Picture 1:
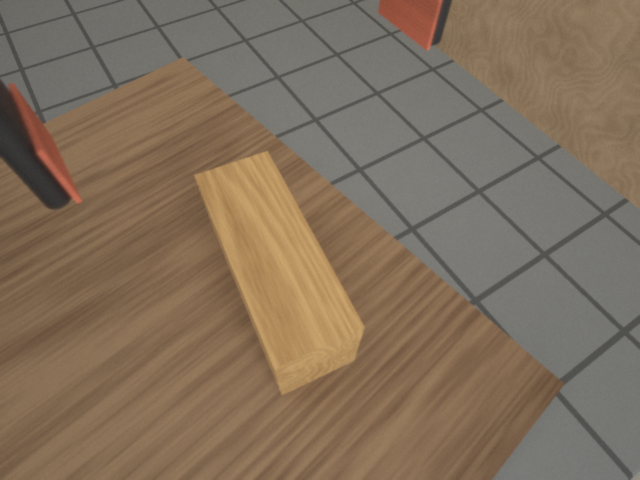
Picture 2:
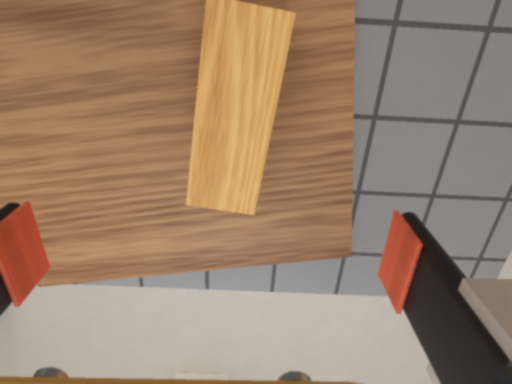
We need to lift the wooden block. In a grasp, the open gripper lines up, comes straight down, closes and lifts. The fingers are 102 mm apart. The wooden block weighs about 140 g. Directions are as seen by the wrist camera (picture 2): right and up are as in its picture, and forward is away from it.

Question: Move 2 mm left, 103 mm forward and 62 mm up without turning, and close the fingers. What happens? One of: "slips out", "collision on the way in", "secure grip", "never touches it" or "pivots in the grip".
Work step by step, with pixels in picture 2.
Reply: Open fingertips: (146, 109) and (317, 114)
Their height above the table: 26 mm
Way in: clear.
The fingers overlap it by 26 mm from their tips.
Width at the pads: 44 mm
Once gripped, the pads press on it about 5° from head-on.
Weight: about 140 g
Center of mass: (236, 109), 2 mm horizontally from the middle of where it's gripped
The pads can hold that.
Answer: secure grip
